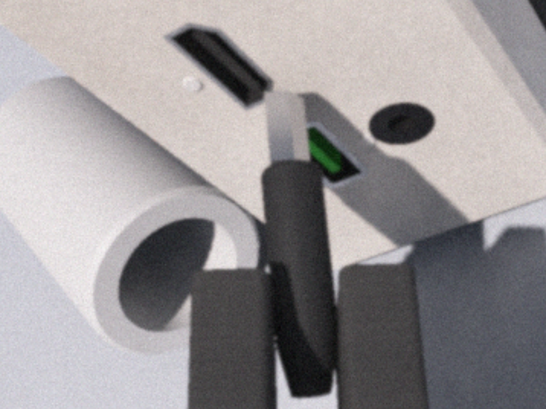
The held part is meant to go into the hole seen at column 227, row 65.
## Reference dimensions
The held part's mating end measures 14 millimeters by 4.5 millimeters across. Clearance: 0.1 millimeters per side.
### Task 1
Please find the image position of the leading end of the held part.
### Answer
(284, 116)
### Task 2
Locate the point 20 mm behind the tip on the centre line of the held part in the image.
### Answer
(300, 273)
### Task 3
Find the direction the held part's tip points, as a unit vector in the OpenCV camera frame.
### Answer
[-0.11, -0.95, 0.28]
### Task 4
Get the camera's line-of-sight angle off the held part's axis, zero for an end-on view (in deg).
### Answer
64
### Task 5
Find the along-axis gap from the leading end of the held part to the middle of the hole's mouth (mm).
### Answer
1.7
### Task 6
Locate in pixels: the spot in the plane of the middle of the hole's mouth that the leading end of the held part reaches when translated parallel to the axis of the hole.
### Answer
(284, 105)
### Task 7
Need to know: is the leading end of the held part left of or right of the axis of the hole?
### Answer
right
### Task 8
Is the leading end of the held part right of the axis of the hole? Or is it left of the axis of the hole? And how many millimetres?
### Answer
6.7 mm right
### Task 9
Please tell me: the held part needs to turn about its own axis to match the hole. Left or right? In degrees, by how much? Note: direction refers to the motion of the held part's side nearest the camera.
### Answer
33° left
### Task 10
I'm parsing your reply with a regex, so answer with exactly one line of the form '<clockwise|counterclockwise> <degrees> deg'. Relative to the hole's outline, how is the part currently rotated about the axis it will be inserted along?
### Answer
clockwise 33 deg
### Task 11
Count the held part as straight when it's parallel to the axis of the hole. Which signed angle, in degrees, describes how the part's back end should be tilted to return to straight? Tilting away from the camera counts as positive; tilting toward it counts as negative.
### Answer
-13°
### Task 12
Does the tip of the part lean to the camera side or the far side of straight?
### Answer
It leans to the camera side, by 13°.
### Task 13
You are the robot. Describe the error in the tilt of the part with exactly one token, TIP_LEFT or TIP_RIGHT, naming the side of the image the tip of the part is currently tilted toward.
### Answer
TIP_LEFT
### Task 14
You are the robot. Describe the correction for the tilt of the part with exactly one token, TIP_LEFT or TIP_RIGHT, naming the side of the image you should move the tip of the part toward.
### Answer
TIP_RIGHT
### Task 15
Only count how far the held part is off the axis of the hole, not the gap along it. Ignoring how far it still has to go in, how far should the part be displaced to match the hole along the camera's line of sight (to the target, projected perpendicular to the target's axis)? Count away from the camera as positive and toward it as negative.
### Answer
-6.9 mm
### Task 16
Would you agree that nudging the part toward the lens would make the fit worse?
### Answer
No
